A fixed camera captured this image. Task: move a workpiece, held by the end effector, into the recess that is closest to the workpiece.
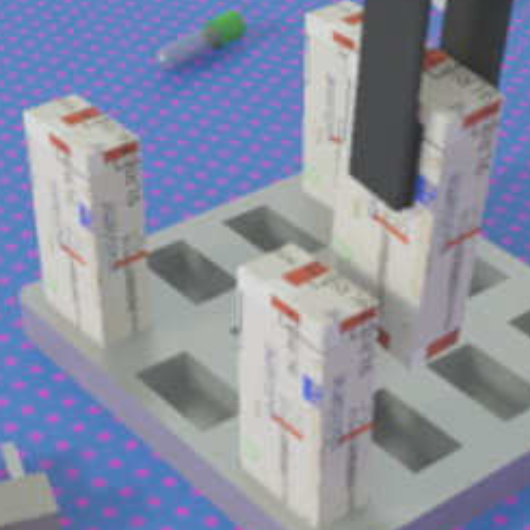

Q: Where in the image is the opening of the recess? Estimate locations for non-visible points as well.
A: [398, 429]
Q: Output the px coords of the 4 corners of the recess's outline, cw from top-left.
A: [334, 412], [383, 386], [464, 446], [415, 474]
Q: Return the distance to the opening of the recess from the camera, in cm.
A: 41.8 cm
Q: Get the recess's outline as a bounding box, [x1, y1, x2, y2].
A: [334, 386, 464, 474]
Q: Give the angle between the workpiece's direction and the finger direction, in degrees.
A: 0.0
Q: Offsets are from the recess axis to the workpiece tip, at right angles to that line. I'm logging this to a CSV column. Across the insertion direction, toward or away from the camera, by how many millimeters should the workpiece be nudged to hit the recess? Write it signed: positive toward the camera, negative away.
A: -4.8
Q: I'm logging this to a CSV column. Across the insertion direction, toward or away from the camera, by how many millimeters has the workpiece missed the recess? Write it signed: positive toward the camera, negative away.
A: 4.8
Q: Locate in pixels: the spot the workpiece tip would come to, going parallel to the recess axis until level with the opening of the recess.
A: [384, 439]
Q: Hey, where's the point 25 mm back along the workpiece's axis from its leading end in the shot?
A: [402, 250]
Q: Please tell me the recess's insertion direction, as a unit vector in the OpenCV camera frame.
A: [-0.01, 0.77, 0.64]
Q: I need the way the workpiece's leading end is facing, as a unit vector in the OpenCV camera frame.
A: [-0.05, 0.67, 0.74]
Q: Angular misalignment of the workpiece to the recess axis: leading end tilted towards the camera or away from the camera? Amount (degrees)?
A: 7.8 degrees away
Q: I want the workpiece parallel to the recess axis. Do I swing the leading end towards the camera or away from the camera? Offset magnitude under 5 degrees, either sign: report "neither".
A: towards
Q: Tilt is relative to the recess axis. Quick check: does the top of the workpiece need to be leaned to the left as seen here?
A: Yes.
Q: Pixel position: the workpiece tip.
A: [392, 321]
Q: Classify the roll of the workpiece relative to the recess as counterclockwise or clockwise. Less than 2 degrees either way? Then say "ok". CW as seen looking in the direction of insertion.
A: ok
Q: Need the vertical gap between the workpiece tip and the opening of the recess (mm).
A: 40.8
